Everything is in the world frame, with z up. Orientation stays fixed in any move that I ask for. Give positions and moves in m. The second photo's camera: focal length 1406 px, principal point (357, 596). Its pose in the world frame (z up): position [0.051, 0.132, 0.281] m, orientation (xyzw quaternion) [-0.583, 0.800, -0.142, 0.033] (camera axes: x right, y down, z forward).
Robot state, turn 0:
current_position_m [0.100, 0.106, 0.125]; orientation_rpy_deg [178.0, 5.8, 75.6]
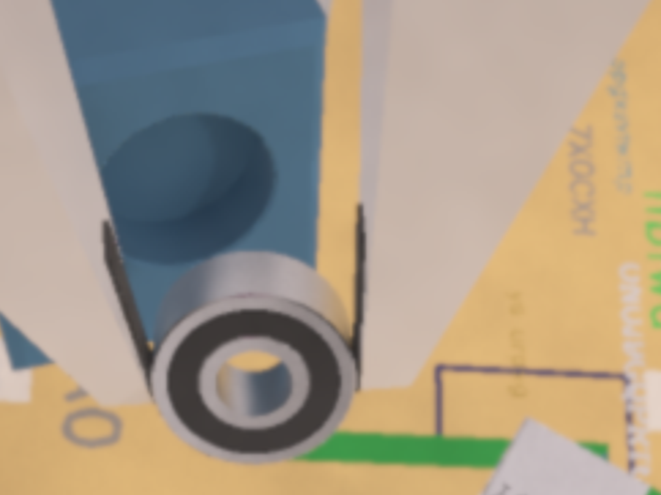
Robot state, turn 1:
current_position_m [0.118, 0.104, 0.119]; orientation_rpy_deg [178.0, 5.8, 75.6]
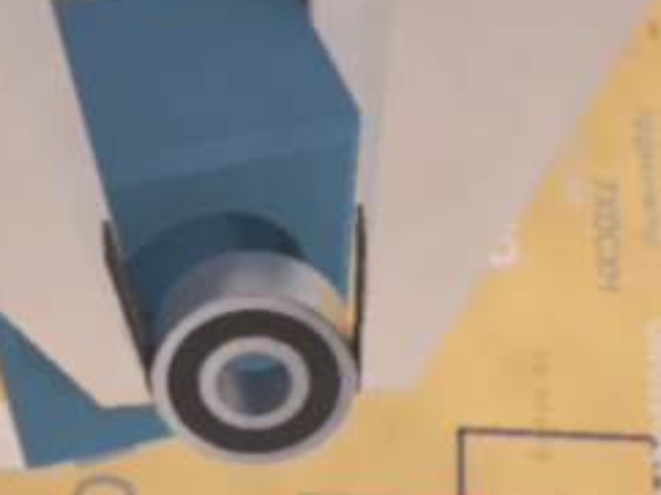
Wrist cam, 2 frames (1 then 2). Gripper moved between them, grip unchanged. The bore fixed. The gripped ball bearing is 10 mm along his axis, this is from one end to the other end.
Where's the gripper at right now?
[0.118, 0.104, 0.119]
